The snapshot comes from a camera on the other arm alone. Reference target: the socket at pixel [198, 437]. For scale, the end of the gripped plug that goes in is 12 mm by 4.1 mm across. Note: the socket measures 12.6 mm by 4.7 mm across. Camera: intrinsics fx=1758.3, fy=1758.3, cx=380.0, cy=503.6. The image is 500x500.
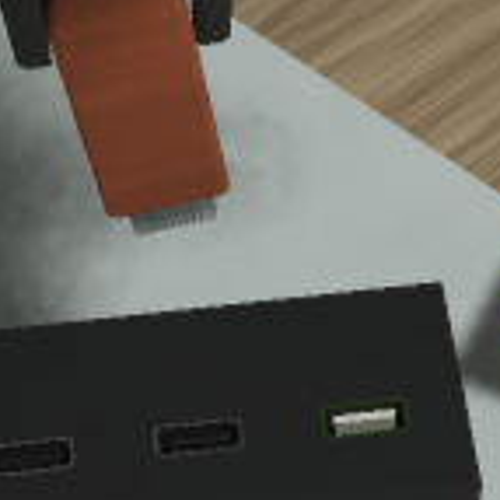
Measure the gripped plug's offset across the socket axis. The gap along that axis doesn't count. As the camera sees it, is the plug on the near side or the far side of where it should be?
the far side
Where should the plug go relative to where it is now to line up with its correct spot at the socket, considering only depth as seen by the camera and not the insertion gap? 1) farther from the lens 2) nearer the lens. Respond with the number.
2
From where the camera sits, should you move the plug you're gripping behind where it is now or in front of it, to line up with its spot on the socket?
In front
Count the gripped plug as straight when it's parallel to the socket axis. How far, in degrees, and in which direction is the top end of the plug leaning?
5.1° to the left
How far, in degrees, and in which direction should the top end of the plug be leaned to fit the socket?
5.1° to the right
